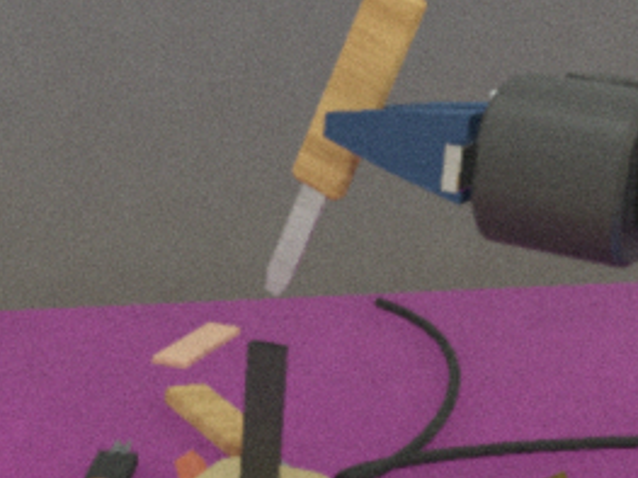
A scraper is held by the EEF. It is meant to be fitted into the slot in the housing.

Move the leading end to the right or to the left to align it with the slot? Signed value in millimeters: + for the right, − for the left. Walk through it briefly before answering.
Leading end at [272, 292], slot at [267, 344]
Gap along the axis ≈ 20.0 mm
Pushed straight in, it lands at [269, 341]
Its miss has a component of 1.1 px to the right
Scale that way ≈ 2.54 px/mm
Offset = 1.1 / 2.54 = 0.4 mm
=> -0.4
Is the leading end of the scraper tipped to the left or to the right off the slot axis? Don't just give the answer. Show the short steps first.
Leading end at [272, 292]
50 mm back along its center line: [319, 180]
If it were straight, that would be at [279, 167]
The difference has a component of 40.3 px to the right
At about 2.6 px/mm, that's 40.3 / 2.6 = 15.5 mm
Its top leans asin(15.5 / 50) = 18° that way, so its leading end points to the left
=> Left
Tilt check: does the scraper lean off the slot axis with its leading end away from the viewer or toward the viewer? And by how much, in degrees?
Away, 7 degrees
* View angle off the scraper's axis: 69 degrees
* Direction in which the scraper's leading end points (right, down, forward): [-0.38, 0.87, 0.32]
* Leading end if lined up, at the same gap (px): [270, 295]
